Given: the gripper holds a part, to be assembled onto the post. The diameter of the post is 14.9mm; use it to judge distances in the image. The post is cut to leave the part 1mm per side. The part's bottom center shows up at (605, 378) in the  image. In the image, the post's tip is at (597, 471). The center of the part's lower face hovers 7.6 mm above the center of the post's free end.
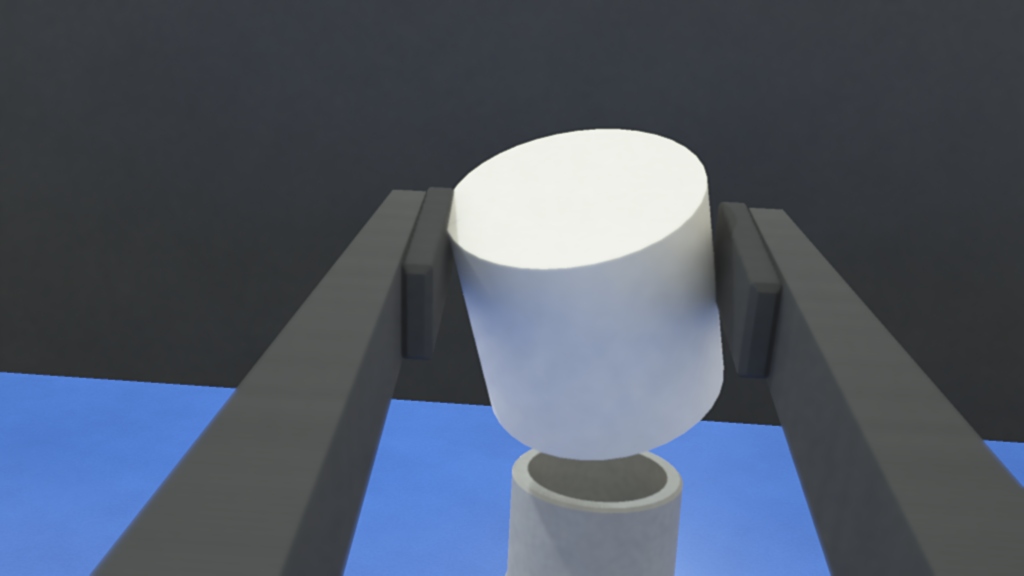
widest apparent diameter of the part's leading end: 234 px
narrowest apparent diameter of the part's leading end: 151 px
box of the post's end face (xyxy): [512, 438, 682, 509]
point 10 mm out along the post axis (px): (604, 362)
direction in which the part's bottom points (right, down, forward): [0.18, 0.81, 0.56]
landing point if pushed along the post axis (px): (599, 459)

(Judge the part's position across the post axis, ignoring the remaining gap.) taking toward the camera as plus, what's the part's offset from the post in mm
-2.8 mm

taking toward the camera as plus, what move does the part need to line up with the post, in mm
+2.8 mm

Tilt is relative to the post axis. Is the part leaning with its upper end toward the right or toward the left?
Its upper end is leaning toward the left.

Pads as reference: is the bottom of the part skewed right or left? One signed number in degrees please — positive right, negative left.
12

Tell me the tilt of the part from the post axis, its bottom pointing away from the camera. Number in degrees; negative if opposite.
22

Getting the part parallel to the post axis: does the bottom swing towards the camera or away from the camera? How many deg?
towards, 22 deg
